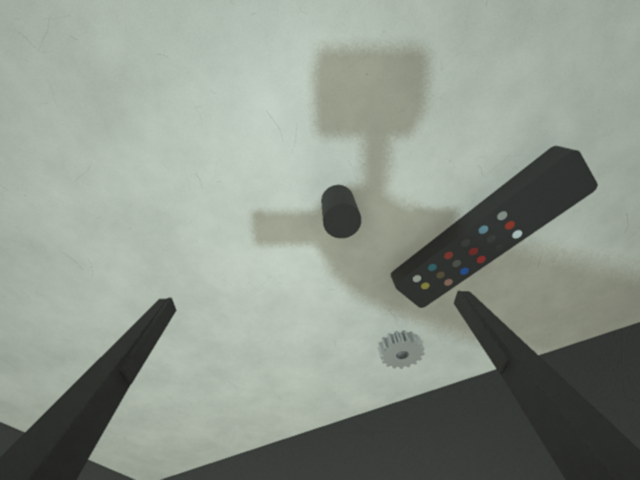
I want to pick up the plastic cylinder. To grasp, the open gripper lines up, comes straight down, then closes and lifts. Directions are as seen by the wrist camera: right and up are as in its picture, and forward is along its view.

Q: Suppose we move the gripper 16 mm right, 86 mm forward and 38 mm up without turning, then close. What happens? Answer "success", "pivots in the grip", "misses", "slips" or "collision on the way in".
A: success

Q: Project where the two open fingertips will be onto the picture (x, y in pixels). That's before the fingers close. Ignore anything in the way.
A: (265, 218) and (415, 215)

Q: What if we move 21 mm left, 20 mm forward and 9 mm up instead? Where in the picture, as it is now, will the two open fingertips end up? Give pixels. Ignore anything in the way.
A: (152, 272) and (386, 267)

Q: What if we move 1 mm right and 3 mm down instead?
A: (176, 311) and (456, 304)

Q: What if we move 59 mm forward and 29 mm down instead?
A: (229, 329) and (404, 324)

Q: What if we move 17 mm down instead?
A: (174, 349) and (455, 341)

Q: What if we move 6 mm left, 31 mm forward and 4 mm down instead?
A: (197, 296) and (410, 291)

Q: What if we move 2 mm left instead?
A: (170, 303) and (450, 296)

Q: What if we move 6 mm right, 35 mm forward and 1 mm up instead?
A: (225, 285) and (430, 280)
